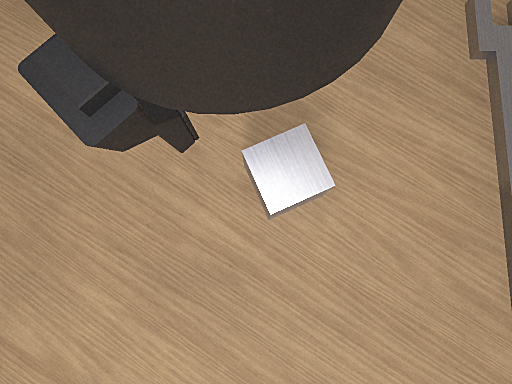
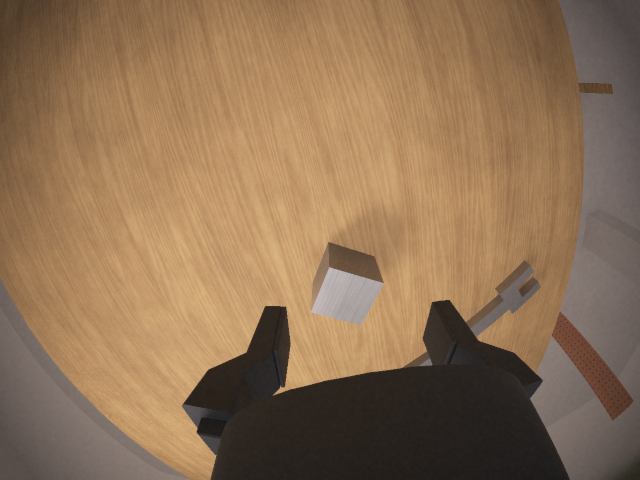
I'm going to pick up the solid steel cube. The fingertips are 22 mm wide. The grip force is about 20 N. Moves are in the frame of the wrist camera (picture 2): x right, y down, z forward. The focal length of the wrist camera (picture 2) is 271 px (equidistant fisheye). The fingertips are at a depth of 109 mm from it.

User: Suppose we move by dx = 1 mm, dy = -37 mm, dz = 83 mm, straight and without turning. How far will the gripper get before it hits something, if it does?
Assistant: All the way
